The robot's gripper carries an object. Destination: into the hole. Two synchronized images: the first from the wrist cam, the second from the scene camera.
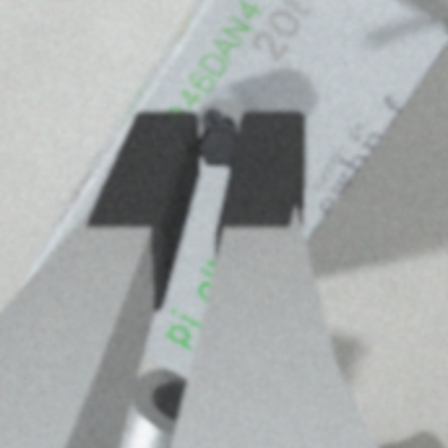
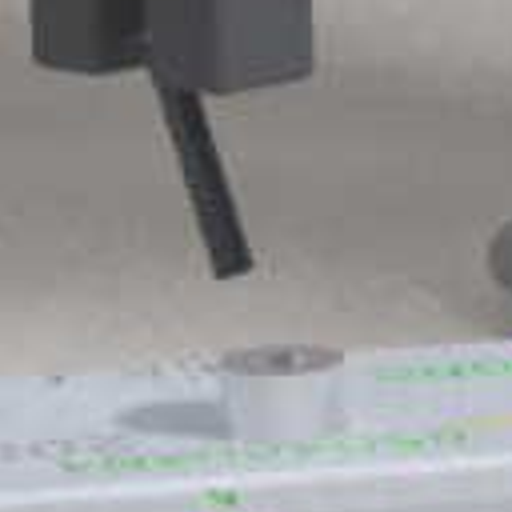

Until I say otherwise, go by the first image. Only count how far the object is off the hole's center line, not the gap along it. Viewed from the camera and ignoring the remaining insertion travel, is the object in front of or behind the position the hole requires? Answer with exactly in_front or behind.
in_front

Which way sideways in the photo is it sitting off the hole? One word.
left

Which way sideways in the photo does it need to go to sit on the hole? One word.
right

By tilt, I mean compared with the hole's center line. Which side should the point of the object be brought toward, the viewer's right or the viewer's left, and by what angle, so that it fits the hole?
The viewer's right, 6°

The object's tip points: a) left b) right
a

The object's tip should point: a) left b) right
b

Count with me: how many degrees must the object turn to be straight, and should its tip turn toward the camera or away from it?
13 degrees, toward the camera.
